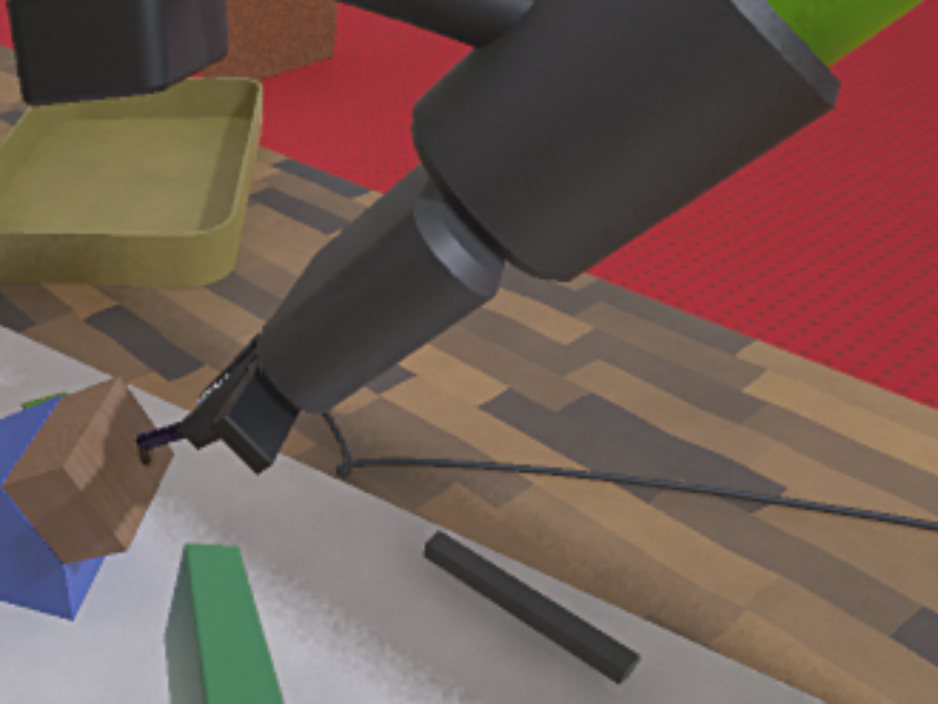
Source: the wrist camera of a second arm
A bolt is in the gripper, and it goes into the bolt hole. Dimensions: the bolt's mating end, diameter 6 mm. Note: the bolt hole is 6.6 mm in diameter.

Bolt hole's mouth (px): [147, 455]
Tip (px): [141, 442]
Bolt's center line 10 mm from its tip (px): [165, 435]
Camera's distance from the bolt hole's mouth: 28.3 cm
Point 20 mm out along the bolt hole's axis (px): [197, 440]
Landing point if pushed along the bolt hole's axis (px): [140, 442]
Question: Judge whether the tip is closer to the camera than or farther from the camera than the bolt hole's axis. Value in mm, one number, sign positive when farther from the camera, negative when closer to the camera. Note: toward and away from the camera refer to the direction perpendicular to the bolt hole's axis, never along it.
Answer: -1.4
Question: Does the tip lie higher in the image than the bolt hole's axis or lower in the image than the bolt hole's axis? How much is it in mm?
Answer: Higher, 4.6 mm
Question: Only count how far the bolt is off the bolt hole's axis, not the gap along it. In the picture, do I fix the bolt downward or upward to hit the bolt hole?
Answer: Fix it downward in the picture.
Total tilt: 0.0 degrees
